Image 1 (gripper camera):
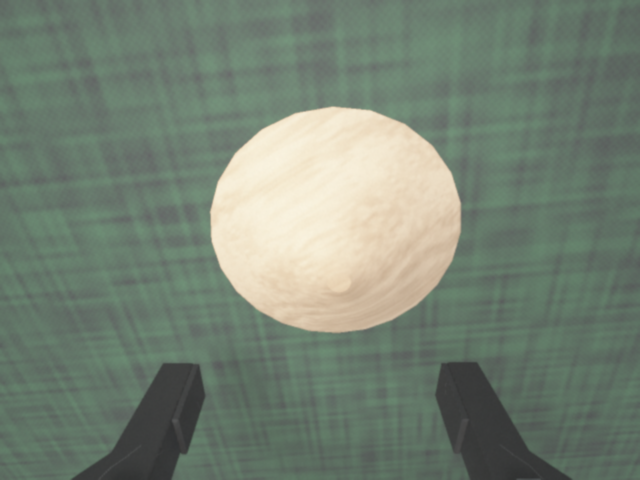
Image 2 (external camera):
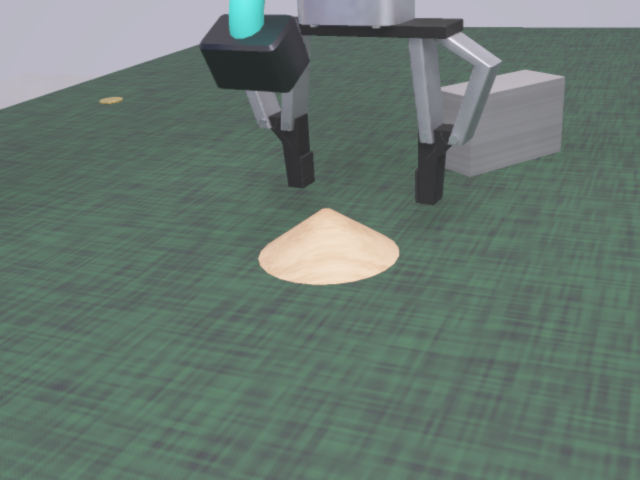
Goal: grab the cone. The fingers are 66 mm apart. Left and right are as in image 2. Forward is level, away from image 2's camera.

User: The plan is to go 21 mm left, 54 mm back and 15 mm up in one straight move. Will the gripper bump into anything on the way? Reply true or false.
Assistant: false
